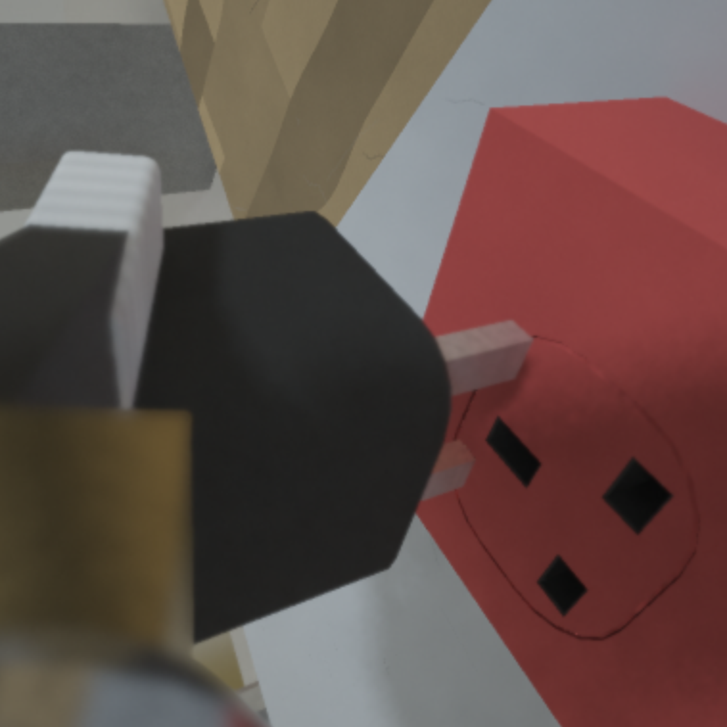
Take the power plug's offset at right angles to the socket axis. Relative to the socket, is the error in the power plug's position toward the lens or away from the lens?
Away from the lens

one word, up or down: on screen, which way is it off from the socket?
up
